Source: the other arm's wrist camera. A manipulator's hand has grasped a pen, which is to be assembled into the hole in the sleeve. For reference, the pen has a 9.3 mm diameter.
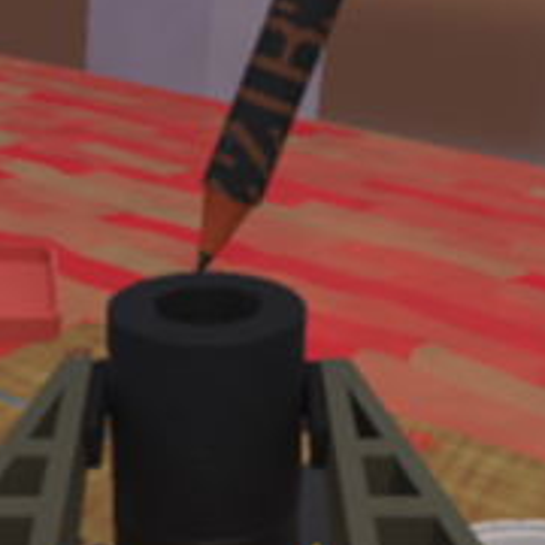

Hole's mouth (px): (206, 303)
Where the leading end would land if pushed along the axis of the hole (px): (200, 307)
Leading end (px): (199, 271)
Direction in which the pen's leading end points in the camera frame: [-0.36, 0.92, 0.16]
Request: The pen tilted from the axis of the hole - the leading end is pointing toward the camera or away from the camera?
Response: Toward
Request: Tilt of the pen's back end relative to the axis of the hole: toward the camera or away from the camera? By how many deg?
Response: Away, 8 deg
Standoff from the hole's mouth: 5.7 mm
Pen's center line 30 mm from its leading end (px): (275, 80)
